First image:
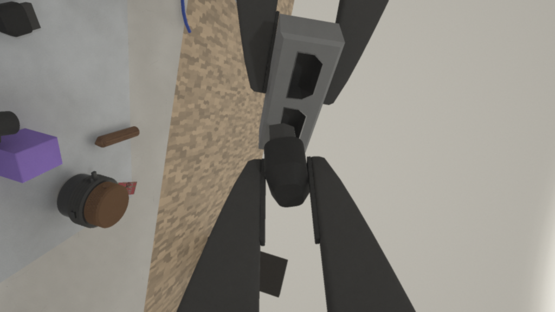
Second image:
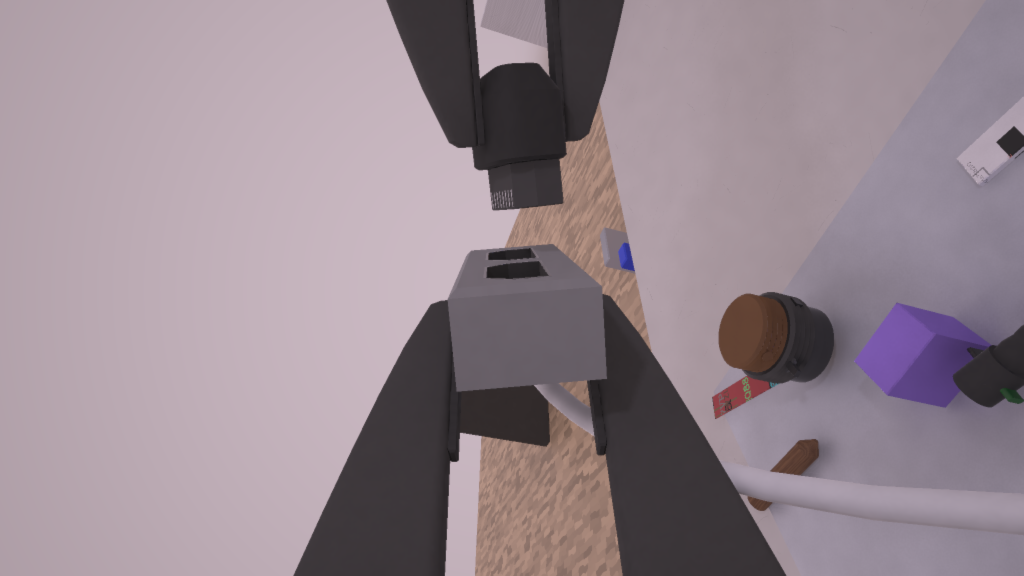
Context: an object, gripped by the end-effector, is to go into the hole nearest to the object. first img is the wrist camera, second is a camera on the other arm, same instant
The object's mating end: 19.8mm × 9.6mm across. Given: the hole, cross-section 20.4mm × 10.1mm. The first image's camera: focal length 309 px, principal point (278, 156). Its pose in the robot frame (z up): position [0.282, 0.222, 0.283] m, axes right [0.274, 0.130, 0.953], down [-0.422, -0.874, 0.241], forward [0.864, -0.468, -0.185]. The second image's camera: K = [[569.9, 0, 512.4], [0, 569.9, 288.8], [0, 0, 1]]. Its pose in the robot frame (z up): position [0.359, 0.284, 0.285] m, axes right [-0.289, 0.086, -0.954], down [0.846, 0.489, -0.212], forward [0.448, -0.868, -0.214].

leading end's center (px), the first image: (284, 139)
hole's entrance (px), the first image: (291, 126)
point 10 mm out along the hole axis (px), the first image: (292, 142)
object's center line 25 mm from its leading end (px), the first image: (288, 188)
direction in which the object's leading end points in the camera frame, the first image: [-0.05, -0.76, 0.65]
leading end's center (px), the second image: (523, 207)
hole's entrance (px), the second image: (510, 254)
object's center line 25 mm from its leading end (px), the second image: (510, 88)
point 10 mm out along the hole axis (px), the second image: (507, 209)
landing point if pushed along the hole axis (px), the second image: (527, 253)
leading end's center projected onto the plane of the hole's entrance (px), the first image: (284, 123)
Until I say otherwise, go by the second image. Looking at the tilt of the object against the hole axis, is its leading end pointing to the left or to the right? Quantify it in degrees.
right, 2°
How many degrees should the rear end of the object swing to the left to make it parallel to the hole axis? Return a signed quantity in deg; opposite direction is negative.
-2
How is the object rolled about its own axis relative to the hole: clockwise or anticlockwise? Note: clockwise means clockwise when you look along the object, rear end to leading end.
anticlockwise
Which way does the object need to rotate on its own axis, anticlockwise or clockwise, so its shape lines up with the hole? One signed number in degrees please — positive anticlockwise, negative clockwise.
-20
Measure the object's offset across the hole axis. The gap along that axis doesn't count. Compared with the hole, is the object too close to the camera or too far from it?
Too close
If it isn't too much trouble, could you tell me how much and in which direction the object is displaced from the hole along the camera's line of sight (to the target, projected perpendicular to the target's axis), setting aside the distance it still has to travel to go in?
1 mm toward the camera
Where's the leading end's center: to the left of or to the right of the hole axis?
right
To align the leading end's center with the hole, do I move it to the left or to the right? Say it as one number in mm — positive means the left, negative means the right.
4
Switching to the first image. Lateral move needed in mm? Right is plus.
3 mm
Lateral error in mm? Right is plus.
-3 mm
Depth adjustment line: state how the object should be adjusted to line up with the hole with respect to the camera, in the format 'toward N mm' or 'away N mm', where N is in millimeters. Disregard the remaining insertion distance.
away 2 mm
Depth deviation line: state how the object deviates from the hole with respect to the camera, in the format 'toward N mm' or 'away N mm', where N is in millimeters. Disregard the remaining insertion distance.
toward 2 mm
